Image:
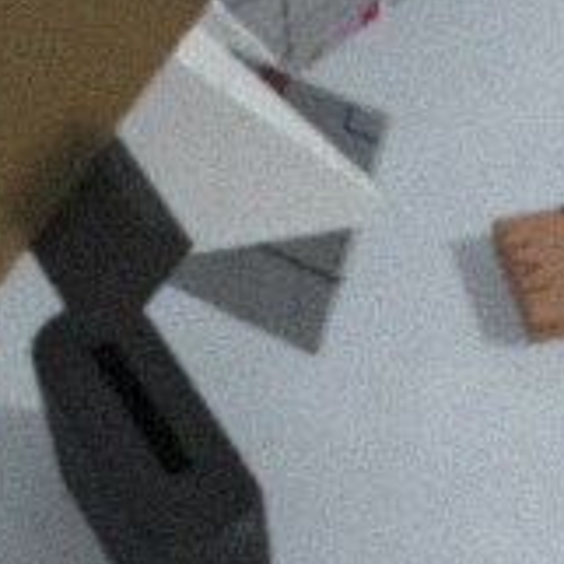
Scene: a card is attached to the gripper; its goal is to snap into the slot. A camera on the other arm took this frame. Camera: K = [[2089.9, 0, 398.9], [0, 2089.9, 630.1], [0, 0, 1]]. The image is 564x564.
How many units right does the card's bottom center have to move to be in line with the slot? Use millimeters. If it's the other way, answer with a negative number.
-15
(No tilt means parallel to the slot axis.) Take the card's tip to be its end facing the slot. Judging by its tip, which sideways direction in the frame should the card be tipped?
Right
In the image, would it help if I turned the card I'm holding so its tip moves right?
Yes
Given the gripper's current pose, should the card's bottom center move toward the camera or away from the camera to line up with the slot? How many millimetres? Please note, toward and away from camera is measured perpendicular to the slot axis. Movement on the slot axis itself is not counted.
toward, 6 mm
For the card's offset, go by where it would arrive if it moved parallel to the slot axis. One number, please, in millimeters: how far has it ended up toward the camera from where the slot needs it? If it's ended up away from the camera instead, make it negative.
-6 mm
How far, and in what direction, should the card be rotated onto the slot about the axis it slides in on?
29 degrees clockwise
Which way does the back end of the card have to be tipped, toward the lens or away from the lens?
Toward the lens
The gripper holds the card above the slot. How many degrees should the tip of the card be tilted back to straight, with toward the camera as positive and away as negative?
-25°
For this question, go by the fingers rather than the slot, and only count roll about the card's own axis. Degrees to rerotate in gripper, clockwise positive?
+25°
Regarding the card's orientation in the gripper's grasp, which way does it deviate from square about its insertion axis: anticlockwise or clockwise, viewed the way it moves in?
Anticlockwise
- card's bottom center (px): [241, 318]
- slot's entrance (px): [139, 405]
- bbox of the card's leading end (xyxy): [162, 281, 322, 356]
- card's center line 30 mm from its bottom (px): [304, 96]
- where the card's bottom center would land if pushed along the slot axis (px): [246, 358]
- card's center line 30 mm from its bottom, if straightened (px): [220, 143]
